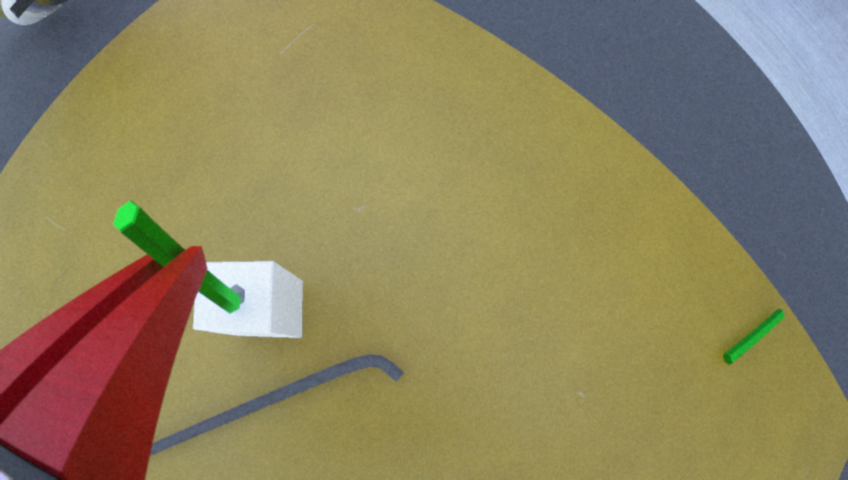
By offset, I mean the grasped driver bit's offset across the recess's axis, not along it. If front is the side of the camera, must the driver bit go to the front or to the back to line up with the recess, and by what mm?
To the back, 0.8 mm.

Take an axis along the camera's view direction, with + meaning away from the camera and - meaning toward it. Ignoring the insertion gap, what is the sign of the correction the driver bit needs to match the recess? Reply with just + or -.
+

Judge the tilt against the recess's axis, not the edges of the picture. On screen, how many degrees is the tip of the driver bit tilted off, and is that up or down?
10°, down

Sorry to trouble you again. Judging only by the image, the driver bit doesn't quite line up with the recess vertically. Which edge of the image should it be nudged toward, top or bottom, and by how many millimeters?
Top, 2.4 mm

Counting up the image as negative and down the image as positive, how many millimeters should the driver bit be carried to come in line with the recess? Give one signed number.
-2.4 mm

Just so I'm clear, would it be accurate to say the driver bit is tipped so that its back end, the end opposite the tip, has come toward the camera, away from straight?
No

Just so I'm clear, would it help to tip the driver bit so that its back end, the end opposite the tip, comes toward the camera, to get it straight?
Yes

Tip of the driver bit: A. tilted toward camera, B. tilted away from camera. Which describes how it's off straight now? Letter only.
A
